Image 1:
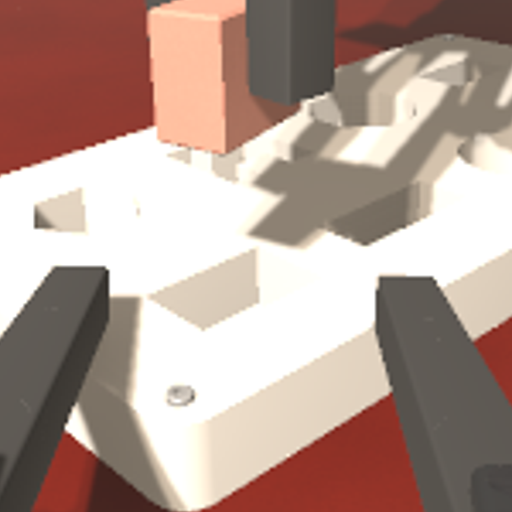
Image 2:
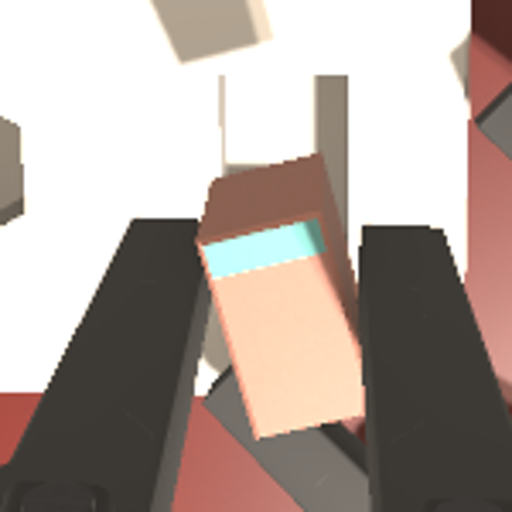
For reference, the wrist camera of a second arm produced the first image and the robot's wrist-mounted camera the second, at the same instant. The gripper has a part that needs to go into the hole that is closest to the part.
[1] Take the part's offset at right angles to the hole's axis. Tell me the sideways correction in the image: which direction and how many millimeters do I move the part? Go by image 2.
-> Left, 1.7 mm

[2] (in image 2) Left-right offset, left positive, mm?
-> -1.7 mm

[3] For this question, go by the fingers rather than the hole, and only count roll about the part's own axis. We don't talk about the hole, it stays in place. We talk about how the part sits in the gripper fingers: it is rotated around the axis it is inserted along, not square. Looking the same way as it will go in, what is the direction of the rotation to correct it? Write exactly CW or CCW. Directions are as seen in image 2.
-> CW

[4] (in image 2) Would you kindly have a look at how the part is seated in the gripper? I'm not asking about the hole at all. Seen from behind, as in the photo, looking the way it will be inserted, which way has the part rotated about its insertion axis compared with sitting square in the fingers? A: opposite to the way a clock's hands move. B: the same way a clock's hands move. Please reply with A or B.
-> A

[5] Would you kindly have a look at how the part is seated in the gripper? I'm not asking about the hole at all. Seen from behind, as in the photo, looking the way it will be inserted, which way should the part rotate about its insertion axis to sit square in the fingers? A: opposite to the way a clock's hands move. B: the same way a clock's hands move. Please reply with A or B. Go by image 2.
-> B

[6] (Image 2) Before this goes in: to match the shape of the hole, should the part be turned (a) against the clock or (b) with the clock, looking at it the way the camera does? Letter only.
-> b

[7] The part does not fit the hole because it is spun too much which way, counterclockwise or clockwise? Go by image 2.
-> counterclockwise
